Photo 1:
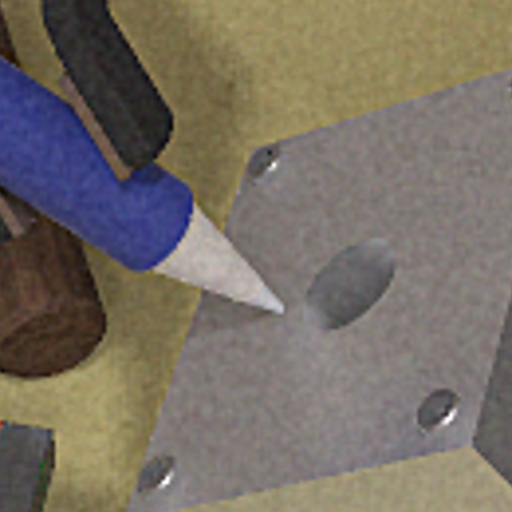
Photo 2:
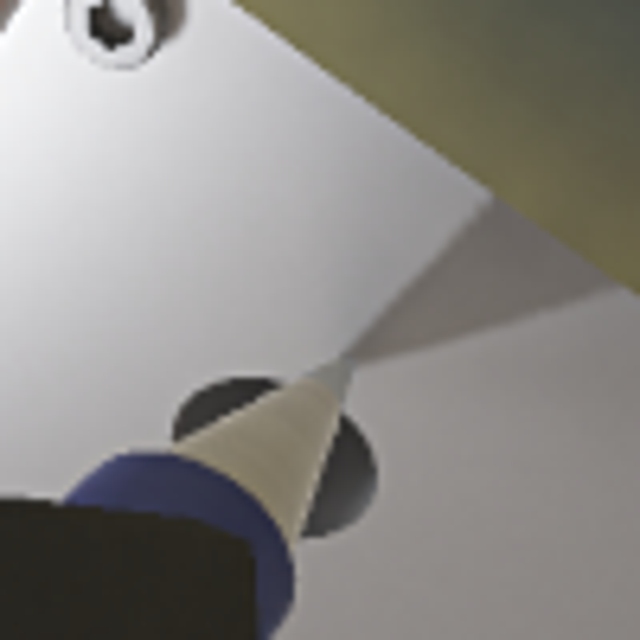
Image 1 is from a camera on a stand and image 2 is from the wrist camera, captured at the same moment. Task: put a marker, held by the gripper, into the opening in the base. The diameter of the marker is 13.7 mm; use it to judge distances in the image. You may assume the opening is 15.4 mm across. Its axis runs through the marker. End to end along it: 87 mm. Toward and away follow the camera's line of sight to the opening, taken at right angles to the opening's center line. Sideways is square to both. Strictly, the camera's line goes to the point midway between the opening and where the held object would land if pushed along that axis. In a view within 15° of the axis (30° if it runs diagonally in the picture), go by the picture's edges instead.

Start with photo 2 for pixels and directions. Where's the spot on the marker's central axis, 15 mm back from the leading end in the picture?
(252, 473)
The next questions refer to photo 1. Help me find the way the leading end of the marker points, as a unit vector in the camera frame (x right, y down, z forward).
[0.70, 0.50, 0.52]
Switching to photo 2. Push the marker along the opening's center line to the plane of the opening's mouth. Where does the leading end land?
(347, 361)
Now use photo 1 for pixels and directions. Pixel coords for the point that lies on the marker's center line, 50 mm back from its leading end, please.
(18, 133)
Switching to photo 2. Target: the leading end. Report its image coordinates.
(345, 363)
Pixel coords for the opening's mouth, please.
(272, 461)
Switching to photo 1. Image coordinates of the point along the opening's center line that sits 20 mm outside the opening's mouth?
(261, 192)
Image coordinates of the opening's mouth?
(349, 284)
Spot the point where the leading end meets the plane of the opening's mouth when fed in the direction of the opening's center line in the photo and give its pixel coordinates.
(281, 310)
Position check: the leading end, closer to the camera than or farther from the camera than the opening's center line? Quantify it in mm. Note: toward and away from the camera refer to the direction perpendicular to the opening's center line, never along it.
farther, 7 mm
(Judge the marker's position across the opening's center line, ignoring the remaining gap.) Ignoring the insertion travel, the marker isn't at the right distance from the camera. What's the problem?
It's too far from the camera.
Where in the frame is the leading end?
(280, 309)
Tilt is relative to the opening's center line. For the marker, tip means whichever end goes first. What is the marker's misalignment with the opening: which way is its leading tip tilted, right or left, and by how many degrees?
Right, 9 degrees
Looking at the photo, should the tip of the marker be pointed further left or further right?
It should be pointed further left.
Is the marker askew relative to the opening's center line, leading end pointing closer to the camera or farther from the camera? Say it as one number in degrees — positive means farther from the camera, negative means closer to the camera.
4
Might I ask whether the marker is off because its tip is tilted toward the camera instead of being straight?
No
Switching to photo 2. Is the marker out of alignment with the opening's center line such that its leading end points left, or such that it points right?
right
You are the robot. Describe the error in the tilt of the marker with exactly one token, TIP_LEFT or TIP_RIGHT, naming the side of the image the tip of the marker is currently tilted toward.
TIP_RIGHT
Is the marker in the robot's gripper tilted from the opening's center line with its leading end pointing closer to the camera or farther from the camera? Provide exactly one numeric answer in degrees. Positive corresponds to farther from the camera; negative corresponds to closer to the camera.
6
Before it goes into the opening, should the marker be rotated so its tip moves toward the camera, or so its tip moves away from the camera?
It should be rotated so its tip moves toward the camera.
